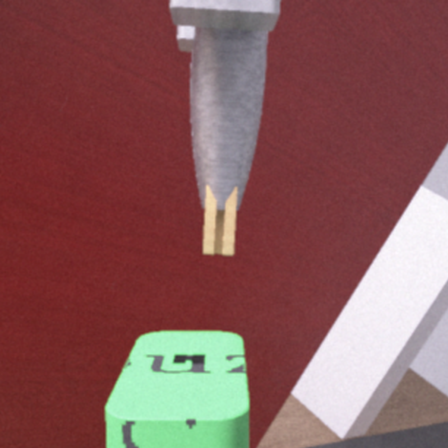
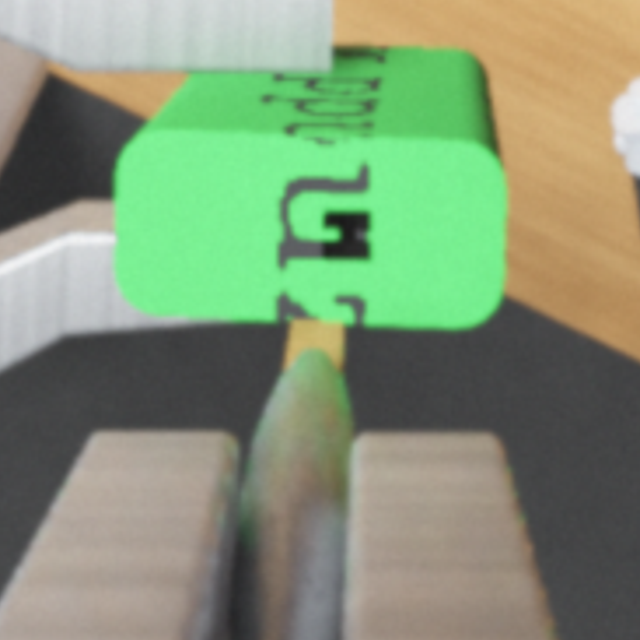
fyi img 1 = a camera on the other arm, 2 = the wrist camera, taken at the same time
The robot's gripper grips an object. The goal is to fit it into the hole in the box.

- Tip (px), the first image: (217, 252)
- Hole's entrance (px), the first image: (189, 358)
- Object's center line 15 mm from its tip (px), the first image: (224, 140)
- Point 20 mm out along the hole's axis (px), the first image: (188, 215)
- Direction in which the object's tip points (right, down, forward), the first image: [-0.06, 0.99, 0.10]
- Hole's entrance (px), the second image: (347, 234)
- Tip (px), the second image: (317, 345)
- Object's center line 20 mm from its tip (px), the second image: (302, 478)
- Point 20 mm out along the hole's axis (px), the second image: (330, 314)
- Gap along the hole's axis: 15.1 mm
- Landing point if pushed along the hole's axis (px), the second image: (332, 281)
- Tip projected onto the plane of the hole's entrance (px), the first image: (218, 361)
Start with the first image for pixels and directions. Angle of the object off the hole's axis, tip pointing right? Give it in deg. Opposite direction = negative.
-3
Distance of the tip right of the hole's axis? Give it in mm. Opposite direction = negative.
4.0
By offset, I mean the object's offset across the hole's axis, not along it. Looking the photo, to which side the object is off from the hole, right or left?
Right
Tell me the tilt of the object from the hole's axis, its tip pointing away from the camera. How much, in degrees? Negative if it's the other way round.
-2
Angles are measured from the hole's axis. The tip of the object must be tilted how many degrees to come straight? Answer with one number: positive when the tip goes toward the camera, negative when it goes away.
-2°
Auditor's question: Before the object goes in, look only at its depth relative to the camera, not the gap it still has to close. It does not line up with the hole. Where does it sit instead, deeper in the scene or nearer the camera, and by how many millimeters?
Nearer the camera, 1.3 mm
